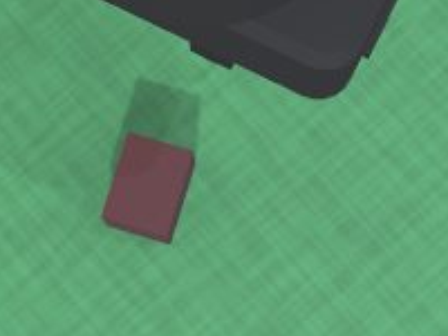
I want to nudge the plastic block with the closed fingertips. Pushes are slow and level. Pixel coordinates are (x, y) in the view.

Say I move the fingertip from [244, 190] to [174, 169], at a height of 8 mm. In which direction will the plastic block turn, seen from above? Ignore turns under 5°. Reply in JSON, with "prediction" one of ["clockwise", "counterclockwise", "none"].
{"prediction": "counterclockwise"}
